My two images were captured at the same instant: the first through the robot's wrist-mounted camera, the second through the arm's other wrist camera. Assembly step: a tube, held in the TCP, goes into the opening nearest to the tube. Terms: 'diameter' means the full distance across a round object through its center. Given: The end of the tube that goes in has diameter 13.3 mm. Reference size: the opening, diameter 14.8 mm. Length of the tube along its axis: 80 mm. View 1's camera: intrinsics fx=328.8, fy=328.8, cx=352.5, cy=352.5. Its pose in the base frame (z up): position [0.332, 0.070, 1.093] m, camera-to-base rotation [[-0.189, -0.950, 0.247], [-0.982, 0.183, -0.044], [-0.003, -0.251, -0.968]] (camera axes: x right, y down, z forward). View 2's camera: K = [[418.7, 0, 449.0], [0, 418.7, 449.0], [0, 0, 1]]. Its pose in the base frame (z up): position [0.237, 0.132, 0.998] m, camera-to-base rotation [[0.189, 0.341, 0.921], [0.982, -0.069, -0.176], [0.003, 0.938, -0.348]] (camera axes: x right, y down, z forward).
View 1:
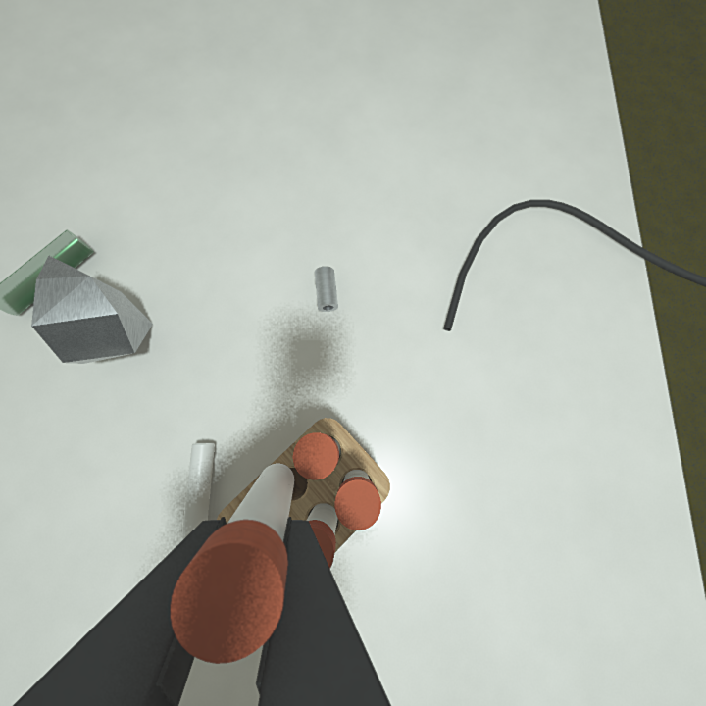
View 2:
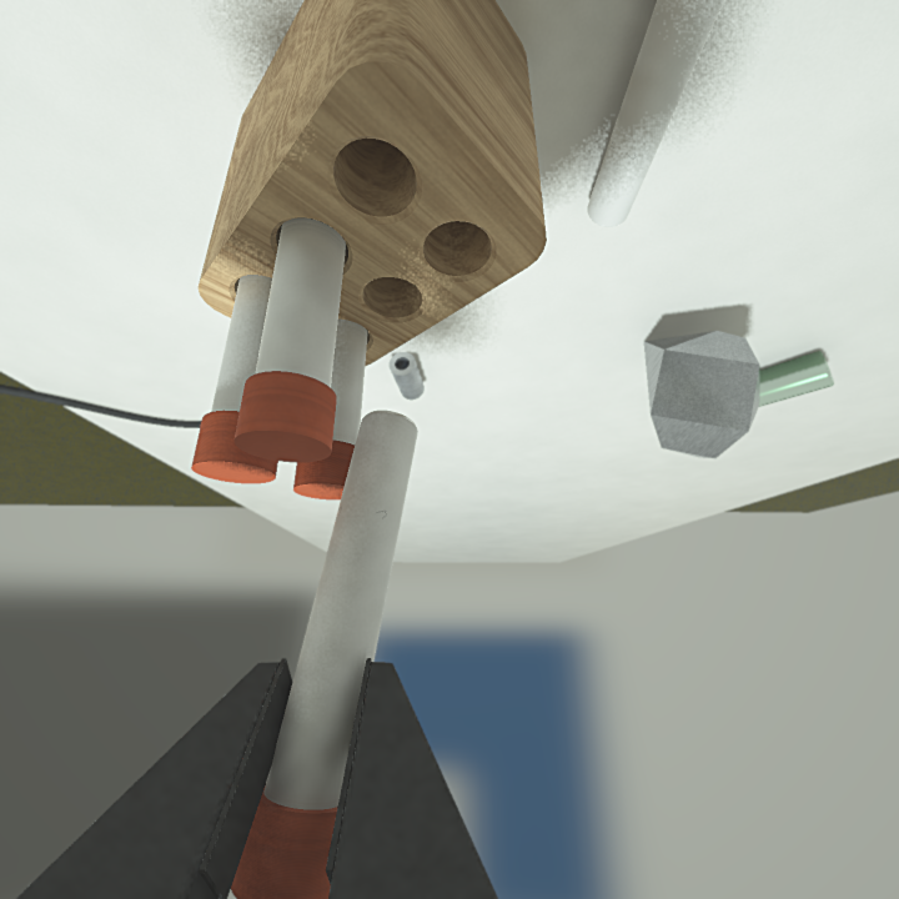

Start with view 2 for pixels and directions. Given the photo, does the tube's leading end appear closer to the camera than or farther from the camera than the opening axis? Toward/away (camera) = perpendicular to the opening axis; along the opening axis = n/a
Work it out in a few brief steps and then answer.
View 2: tip at [390, 423], opening at [392, 301]
View 1: tip at [277, 480], opening at [291, 484]
Let g be the gap along the axis, d the offset away from view 2's camera, and s the offset to the right in view 2
s ≈ 1.1 mm
In view 2 it looks 26.9 mm out along the axis: 0.77 g + 0.64 d = 26.9
In view 1 it looks 3.8 mm out along the axis: 0.21 g - 0.68 d + 0.7 s = 3.8
Solving: g = 30.7 mm, d = 5.0 mm
Final answer: farther
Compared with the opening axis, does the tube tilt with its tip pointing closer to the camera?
no
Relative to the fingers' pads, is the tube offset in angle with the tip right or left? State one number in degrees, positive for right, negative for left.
8
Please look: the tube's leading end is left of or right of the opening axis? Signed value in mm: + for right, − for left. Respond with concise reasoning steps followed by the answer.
Tip at [390, 423], opening at [392, 301]
Gap along the axis ≈ 30.7 mm
Pushed straight in, it lands at [396, 315]
Its miss has a component of 4.3 px right
Scale that way ≈ 3.99 px/mm
Offset = 4.3 / 3.99 = 1.1 mm
Final answer: 1.1
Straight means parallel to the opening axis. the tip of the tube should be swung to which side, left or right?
left
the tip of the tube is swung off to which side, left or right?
right
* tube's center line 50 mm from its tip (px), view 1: [258, 527]
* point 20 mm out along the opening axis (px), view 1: [282, 490]
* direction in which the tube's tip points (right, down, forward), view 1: [-0.14, 0.16, 0.98]
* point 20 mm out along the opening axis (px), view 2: [388, 372]
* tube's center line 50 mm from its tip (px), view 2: [336, 660]
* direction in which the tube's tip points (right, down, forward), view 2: [0.14, -0.89, 0.43]
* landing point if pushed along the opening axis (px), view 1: [291, 472]
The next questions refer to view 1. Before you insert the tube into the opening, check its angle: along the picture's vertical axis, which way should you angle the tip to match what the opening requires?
Down
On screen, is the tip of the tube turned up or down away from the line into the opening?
up
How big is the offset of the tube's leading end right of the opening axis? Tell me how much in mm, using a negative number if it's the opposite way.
-0.3
